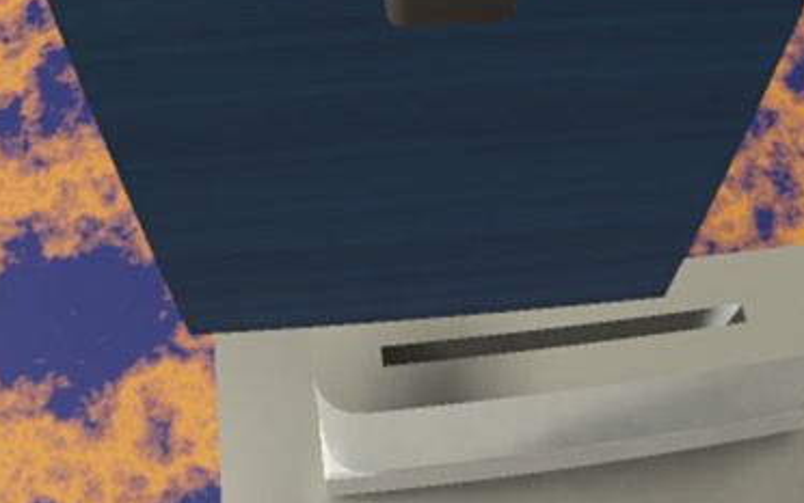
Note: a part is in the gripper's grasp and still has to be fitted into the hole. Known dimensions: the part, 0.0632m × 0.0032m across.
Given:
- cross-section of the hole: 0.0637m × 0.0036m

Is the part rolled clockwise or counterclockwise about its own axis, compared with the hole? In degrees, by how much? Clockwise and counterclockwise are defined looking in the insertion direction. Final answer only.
2° clockwise
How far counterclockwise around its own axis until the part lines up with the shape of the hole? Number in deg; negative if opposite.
2
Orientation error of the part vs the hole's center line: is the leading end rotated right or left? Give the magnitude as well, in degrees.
1° right
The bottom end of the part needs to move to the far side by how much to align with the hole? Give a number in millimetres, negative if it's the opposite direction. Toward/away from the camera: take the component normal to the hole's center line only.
17.1
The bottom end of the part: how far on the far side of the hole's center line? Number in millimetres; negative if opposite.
-17.1
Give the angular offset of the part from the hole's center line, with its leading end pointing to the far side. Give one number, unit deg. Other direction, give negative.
0
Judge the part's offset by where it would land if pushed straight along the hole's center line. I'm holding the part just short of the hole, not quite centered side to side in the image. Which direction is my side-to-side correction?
Rightward.
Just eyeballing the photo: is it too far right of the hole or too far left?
It's too far left.
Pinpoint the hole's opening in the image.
(571, 335)
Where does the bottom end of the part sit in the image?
(429, 308)
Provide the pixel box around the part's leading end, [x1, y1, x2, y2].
[189, 277, 664, 336]
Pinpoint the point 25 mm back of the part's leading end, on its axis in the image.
(435, 207)
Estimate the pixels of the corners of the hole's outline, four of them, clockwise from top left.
(380, 346), (741, 303), (747, 322), (382, 366)
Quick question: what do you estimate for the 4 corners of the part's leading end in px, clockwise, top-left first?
(190, 314), (659, 277), (664, 298), (189, 336)
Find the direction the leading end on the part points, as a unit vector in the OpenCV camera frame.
[0.00, 0.54, 0.84]
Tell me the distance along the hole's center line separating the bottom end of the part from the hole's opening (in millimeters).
31.6
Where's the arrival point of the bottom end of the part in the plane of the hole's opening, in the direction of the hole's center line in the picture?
(420, 392)
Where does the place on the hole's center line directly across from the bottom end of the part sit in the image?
(610, 242)
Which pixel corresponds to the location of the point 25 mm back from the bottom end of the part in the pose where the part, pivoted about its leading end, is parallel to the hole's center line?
(440, 209)
